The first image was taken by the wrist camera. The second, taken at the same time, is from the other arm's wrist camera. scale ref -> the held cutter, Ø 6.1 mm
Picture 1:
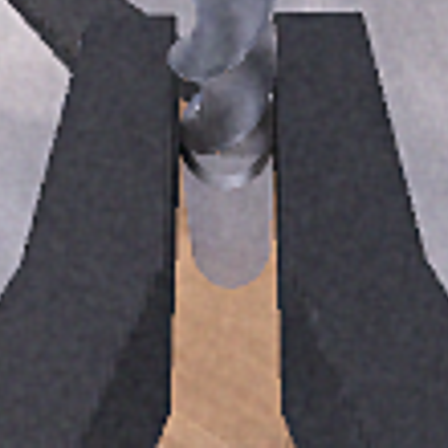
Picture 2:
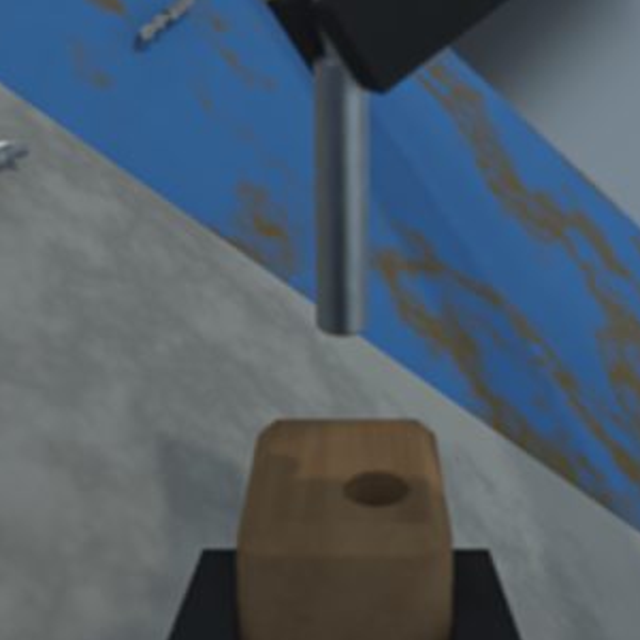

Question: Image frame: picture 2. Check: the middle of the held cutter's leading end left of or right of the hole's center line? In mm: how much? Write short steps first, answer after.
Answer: Leading end at x=341, y=328, hole at x=375, y=487
Gap along the axis ≈ 16.1 mm
Pushed straight in, it lands at x=342, y=453
Its miss has a component of 33.7 px left
Scale that way ≈ 8.56 px/mm
Offset = 33.7 / 8.56 = 3.9 mm
Answer: 3.9 mm left
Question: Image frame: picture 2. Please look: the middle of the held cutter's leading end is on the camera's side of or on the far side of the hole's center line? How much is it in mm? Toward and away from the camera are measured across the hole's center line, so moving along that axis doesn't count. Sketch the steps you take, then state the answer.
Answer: Leading end at x=341, y=328, hole at x=375, y=487
Gap along the axis ≈ 16.1 mm
Pushed straight in, it lands at x=342, y=453
Its miss has a component of 34.1 px away from the camera
Scale that way ≈ 4.6 px/mm
Offset = 34.1 / 4.6 = 7.4 mm
Answer: 7.4 mm to the far side
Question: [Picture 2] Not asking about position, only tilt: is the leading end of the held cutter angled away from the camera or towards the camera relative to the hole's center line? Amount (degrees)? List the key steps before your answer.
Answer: Leading end at x=341, y=328
20 mm back along its center line: x=341, y=162
If it were straight, that would be at x=341, y=162
The difference has a component of 0.0 px away from the camera
At about 1.9 px/mm, that's 0.0 / 1.9 = 0.0 mm
Its back end leans asin(0.0 / 20) = 0° that way
Answer: 0°
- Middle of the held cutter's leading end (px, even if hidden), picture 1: x=230, y=244
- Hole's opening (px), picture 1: x=131, y=287
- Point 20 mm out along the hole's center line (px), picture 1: x=117, y=233
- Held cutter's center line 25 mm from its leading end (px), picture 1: x=227, y=160
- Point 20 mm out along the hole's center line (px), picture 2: x=376, y=321
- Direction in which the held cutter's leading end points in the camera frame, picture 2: [0.00, 0.98, 0.21]
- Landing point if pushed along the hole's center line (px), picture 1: x=232, y=286
